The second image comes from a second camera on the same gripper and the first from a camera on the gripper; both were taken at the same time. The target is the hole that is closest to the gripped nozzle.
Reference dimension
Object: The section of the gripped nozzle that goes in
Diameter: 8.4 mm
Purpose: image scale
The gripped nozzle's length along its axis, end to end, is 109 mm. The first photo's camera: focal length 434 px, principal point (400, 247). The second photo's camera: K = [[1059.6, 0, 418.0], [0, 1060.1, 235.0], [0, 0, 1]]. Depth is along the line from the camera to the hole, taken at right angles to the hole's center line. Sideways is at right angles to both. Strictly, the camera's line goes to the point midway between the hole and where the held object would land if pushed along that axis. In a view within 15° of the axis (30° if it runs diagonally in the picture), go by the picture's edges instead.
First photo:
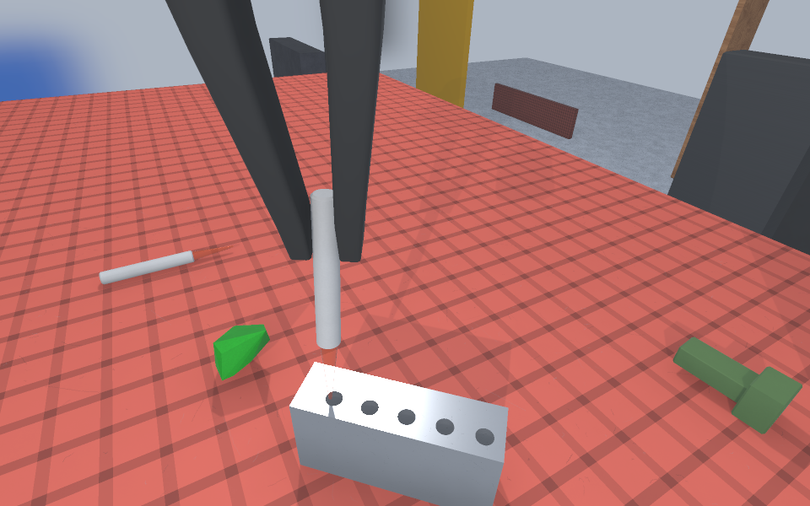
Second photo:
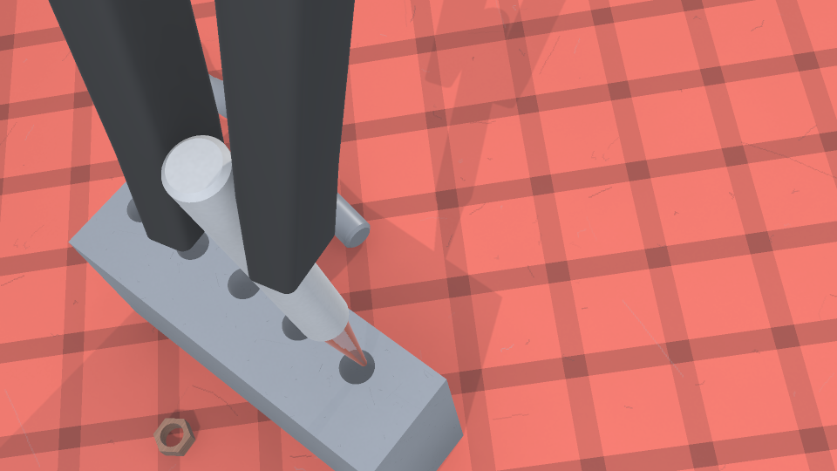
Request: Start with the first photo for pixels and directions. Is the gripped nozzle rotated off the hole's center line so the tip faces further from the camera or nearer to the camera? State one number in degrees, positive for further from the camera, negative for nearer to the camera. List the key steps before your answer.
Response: If it were straight, the gripped nozzle would be seen about 38° from end-on
It's seen about 42° from end-on
Its top leans 42 - 38 = 4° further from the camera, so its tip points nearer to the camera
Answer: -4
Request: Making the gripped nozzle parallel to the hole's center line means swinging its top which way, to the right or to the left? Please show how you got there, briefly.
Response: Tip at (330, 398)
50 mm back along its center line: (328, 317)
If it were straight, that would be at (322, 323)
The difference has a component of 6.3 px to the right
At about 2.33 px/mm, that's 6.3 / 2.33 = 2.7 mm
Its top leans asin(2.7 / 50) = 3° that way, so its tip points to the left
Answer: left
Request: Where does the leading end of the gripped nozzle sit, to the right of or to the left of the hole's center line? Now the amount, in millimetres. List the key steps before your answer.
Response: Tip at (330, 398), hole at (334, 398)
Gap along the axis ≈ 1.6 mm
Pushed straight in, it lands at (330, 400)
Its miss has a component of 3.8 px to the left
Scale that way ≈ 2.05 px/mm
Offset = 3.8 / 2.05 = 1.9 mm
Answer: left, 1.9 mm
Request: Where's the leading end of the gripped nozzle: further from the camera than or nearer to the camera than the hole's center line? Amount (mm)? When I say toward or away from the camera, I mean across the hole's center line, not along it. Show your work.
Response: The first photo: tip at (330, 398), hole at (334, 398)
The second photo: tip at (363, 363), hole at (356, 366)
Let g be the gap along the axis, d the offset away from the first photo's camera, and s the offset to the right in the first photo
s ≈ -1.8 mm
In the first photo it looks 0.5 mm out along the axis: 0.62 g + 0.79 d + 0.01 s = 0.5
In the second photo it looks 0.0 mm out along the axis: 0.36 g - 0.73 d + 0.58 s = 0.0
Solving: g = 1.6 mm, d = -0.6 mm
Answer: nearer, 0.6 mm
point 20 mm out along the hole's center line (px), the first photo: (331, 371)
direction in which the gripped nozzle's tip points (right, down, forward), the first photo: [-0.06, 0.88, 0.48]
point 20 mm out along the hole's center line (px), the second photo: (341, 338)
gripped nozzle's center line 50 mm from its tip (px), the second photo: (305, 295)
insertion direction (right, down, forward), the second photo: [0.12, 0.43, 0.89]
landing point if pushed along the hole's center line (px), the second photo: (364, 365)
